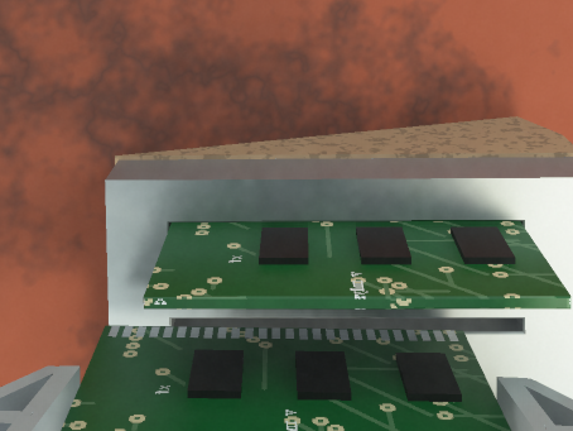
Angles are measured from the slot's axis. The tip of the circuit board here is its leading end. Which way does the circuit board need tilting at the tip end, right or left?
Right
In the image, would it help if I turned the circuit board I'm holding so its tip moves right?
Yes
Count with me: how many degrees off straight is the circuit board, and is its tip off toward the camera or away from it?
2 degrees, away from the camera.
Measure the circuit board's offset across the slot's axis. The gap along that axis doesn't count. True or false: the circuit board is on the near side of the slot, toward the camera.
True
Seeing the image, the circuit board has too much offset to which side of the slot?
The left
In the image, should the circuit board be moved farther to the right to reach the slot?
Yes
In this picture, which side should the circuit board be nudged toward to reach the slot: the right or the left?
It should be nudged toward the right.
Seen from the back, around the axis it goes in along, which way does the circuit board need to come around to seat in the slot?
Counterclockwise
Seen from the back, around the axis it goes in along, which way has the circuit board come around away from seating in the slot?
Clockwise
